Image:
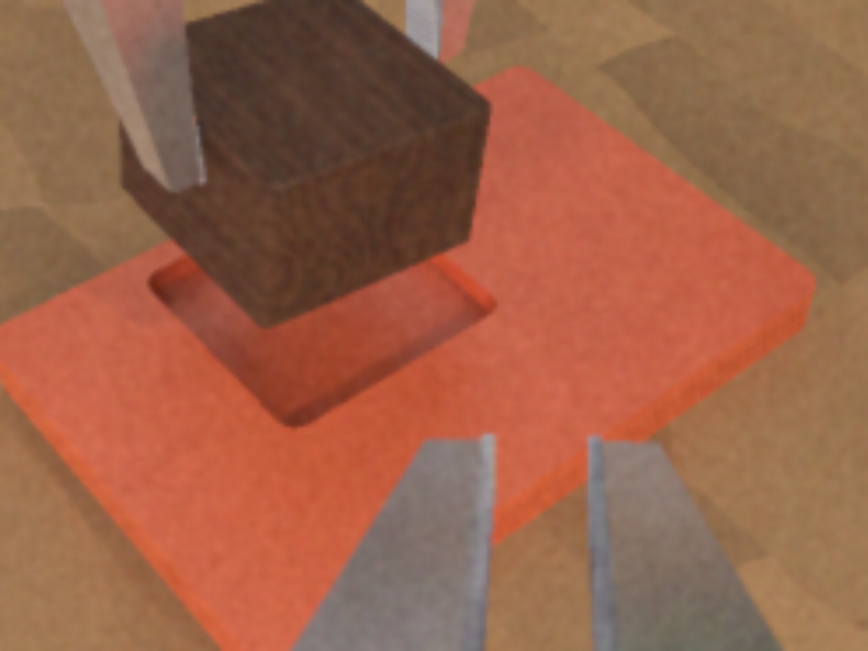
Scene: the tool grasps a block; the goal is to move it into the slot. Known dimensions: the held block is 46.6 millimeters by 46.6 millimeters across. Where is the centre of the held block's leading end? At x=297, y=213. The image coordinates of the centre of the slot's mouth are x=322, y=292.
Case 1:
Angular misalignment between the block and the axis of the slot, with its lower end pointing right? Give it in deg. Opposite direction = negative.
-7
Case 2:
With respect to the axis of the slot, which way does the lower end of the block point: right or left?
left
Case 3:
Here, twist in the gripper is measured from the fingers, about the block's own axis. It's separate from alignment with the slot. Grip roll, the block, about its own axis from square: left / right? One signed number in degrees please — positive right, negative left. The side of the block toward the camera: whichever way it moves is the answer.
0
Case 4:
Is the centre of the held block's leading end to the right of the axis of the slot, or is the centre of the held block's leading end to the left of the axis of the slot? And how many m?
0.0033 m left
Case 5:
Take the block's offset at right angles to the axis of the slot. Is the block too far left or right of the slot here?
left
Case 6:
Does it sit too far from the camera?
Yes.
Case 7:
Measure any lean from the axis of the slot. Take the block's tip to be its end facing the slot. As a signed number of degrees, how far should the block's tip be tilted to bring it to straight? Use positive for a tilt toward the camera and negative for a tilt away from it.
-3°
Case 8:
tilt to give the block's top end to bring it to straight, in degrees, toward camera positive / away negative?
+3°
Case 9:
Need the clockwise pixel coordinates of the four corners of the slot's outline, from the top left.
x=139, y=279, x=348, y=171, x=505, y=305, x=290, y=435
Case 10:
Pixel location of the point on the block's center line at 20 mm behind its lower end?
x=303, y=124
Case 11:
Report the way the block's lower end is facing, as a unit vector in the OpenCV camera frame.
[-0.16, 0.73, 0.66]
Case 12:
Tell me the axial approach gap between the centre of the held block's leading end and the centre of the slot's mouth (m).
0.0194
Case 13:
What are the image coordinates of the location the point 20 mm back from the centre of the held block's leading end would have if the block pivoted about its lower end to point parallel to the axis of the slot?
x=288, y=128
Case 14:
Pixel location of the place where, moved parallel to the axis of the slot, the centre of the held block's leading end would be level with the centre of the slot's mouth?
x=304, y=287
